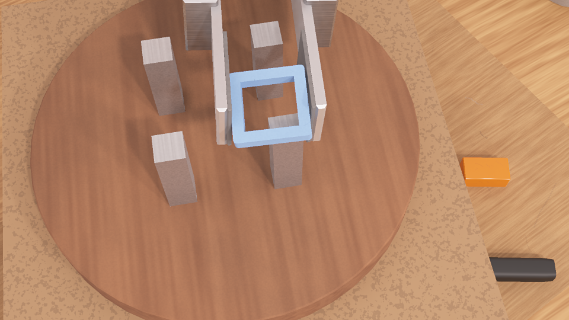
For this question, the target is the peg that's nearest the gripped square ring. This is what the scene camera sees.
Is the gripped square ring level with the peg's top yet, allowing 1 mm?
no
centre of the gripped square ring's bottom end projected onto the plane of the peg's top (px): x=271, y=133
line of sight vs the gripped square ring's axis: 25 degrees
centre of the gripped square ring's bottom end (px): x=270, y=108
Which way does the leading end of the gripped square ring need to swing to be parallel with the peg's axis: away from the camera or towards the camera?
towards
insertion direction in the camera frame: [0.00, 0.45, 0.89]
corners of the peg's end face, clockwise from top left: x=267, y=117, x=297, y=113, x=303, y=139, x=272, y=144
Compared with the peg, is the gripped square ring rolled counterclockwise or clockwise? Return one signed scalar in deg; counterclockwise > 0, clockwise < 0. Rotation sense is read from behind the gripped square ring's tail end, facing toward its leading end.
-5
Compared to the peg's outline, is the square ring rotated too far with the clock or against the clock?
with
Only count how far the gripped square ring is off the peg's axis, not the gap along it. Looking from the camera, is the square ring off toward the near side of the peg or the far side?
Near side
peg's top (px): x=285, y=128
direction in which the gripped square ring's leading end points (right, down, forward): [0.08, 0.34, 0.94]
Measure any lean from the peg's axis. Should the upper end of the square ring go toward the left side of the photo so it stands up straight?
No
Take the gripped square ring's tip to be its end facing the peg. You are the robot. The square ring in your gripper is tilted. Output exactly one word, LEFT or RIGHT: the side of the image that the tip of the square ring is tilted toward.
RIGHT
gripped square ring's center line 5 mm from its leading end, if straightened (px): x=270, y=102
